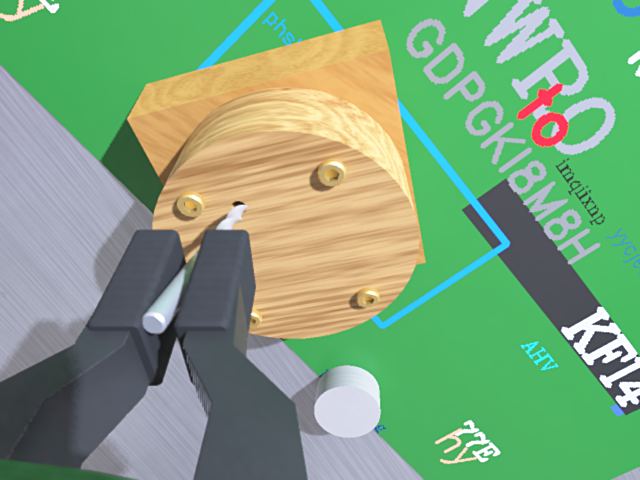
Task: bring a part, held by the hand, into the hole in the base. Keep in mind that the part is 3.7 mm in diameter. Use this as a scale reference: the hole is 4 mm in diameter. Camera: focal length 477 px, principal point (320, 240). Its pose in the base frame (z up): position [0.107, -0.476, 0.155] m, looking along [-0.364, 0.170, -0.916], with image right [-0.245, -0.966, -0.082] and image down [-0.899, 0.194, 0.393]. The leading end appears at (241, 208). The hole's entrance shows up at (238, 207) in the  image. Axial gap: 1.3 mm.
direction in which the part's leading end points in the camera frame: [0.08, -0.37, 0.93]
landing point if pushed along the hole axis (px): (242, 205)
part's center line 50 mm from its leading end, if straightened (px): (200, 374)

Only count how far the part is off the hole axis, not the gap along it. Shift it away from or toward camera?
Away

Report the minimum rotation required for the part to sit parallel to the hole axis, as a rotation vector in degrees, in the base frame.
[0, -17, 0]

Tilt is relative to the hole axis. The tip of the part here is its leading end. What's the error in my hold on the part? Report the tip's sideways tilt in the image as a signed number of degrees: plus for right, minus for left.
9°

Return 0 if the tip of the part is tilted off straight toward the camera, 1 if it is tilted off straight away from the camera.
1

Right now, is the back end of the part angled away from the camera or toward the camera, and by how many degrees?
Toward the camera, 15 degrees

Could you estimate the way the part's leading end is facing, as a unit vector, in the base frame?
[-0.03, 0.00, -1.00]

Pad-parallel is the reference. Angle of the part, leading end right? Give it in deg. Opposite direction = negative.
4
